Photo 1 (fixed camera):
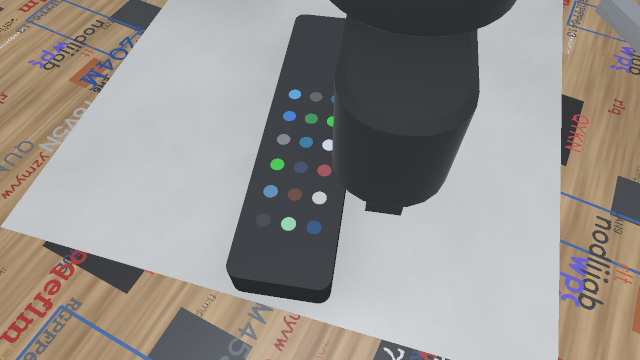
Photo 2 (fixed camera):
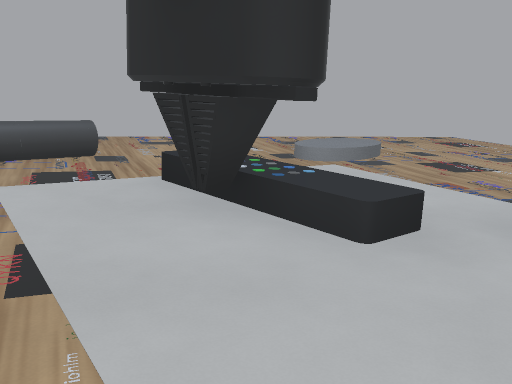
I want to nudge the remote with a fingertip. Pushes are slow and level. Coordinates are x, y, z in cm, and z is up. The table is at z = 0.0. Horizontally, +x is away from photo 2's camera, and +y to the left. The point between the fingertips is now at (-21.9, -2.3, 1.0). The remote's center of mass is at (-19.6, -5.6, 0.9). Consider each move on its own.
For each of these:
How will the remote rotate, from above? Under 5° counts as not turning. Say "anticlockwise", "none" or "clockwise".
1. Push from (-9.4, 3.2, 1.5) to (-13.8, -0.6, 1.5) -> none
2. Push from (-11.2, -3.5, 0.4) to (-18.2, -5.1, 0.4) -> anticlockwise
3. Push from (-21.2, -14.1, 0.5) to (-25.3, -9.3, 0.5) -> clockwise
